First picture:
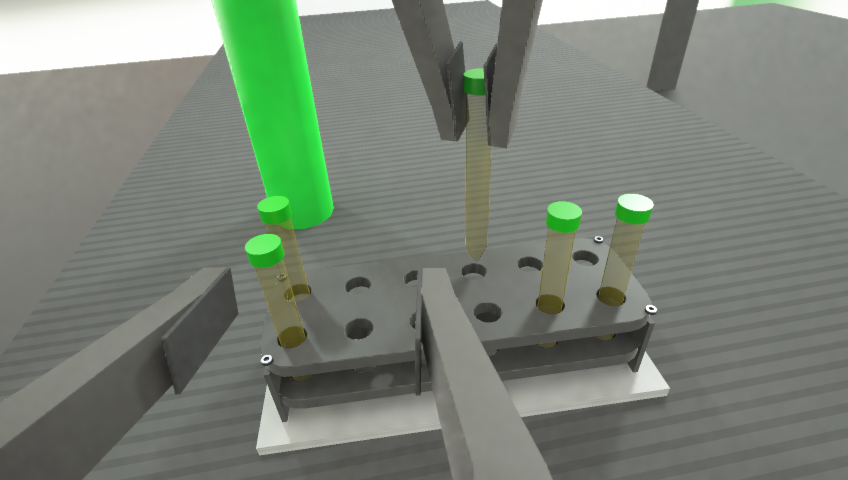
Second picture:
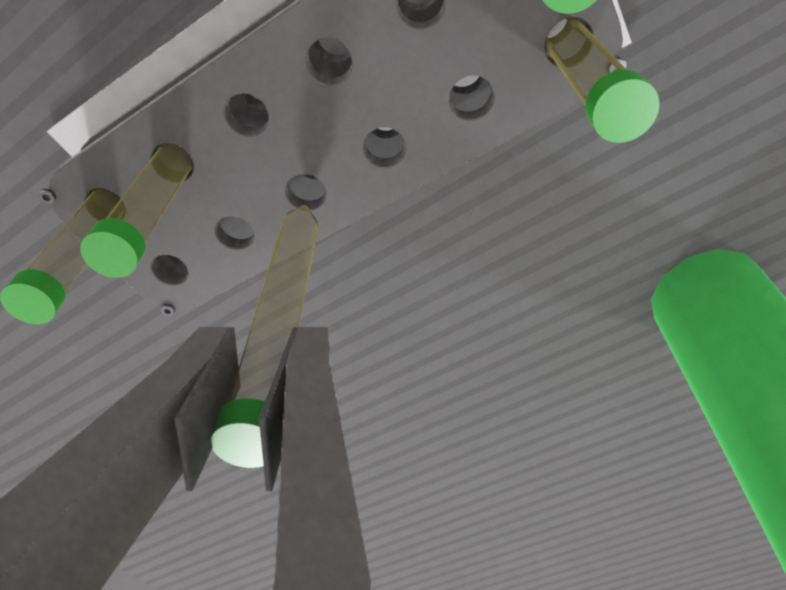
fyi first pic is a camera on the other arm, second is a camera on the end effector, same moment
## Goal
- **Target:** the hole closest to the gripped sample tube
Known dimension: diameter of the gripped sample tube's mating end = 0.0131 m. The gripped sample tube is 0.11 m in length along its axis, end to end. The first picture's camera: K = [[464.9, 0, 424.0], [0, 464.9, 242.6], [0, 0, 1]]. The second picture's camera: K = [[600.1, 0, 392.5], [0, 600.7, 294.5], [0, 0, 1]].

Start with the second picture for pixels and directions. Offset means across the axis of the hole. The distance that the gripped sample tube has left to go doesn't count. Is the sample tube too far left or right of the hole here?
right
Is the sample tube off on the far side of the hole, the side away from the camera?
Yes
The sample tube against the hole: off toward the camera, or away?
away
